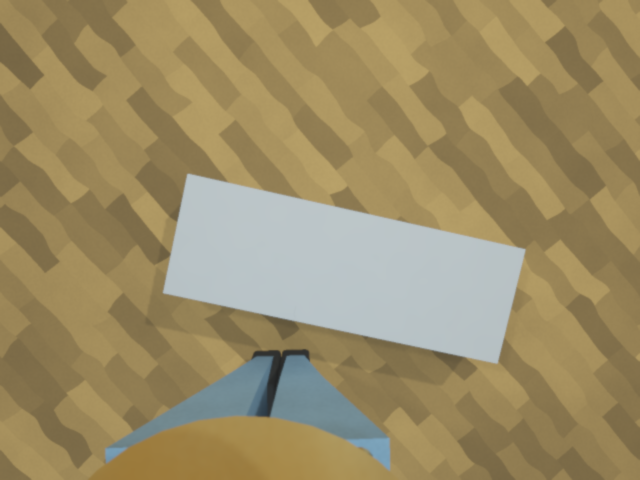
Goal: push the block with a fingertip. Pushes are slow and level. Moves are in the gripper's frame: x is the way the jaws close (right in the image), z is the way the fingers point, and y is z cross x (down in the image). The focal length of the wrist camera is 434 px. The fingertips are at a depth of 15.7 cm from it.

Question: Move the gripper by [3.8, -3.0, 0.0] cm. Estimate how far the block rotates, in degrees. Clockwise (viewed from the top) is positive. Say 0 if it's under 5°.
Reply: -16

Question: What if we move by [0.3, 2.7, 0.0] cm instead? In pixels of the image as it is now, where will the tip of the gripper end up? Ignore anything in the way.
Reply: [291, 445]

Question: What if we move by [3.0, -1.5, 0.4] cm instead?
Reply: [362, 325]
